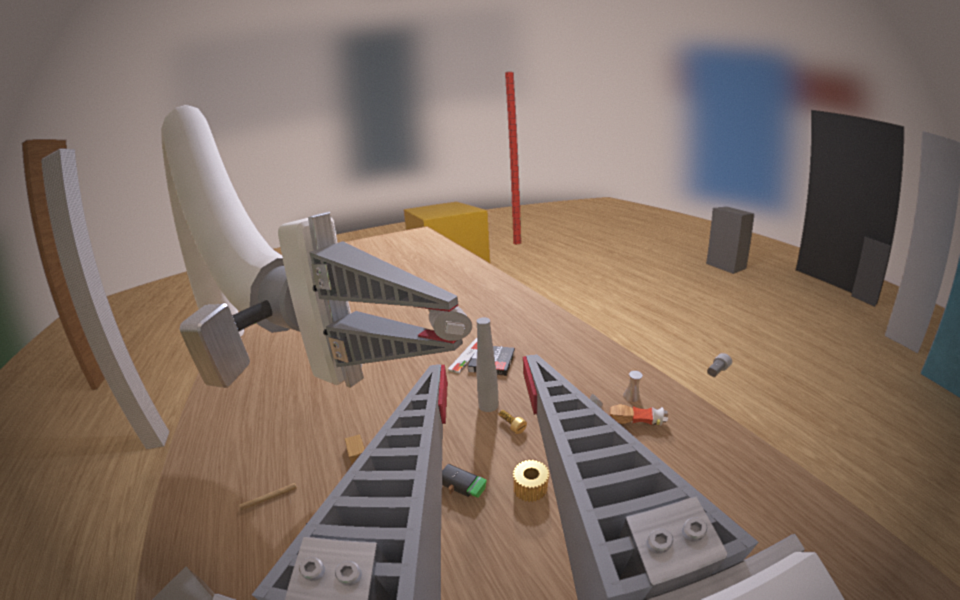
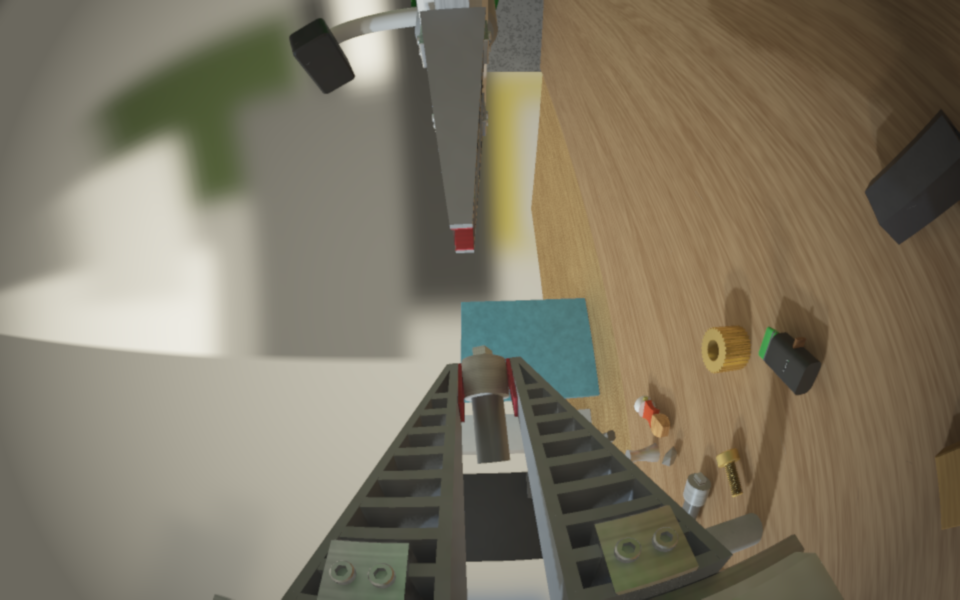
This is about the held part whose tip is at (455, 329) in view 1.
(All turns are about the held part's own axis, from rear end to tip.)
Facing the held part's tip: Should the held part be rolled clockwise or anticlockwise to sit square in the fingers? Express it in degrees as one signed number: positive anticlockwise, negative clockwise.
+19
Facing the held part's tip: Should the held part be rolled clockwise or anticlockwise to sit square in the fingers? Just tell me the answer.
Anticlockwise
